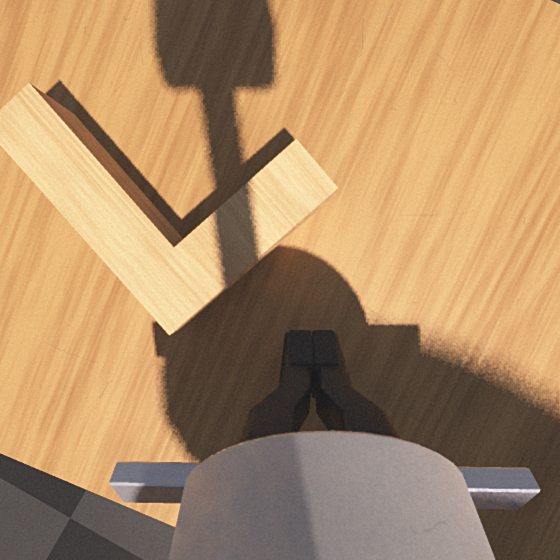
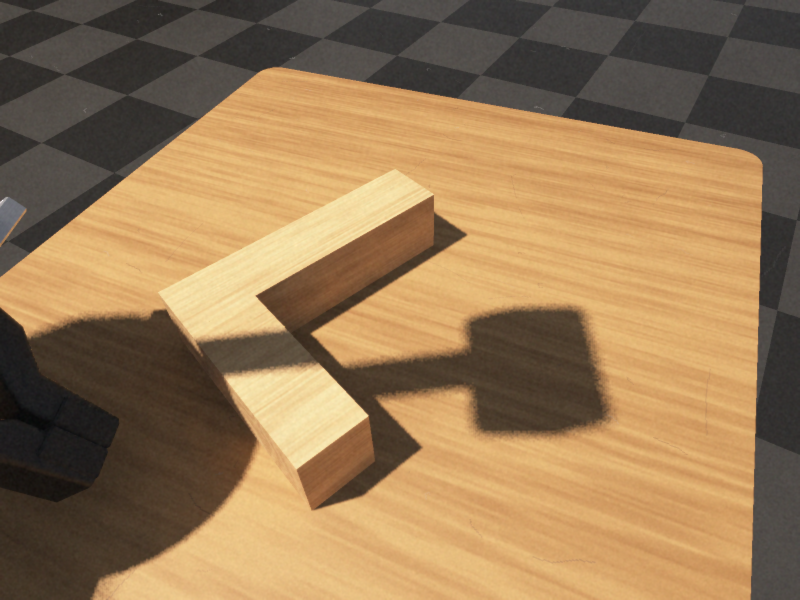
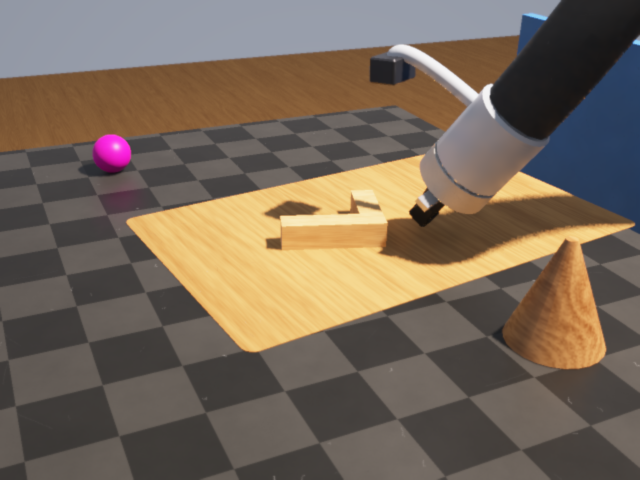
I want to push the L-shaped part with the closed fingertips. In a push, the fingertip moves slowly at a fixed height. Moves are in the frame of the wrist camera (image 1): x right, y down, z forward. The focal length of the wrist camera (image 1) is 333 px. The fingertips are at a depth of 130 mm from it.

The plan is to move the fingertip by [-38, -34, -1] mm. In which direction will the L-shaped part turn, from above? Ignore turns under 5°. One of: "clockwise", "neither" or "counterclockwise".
neither

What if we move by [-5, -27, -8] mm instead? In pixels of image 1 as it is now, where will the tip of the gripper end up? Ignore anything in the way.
[297, 280]

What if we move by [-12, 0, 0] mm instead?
[278, 348]

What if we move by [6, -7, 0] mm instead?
[325, 329]

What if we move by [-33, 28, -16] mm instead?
[217, 439]
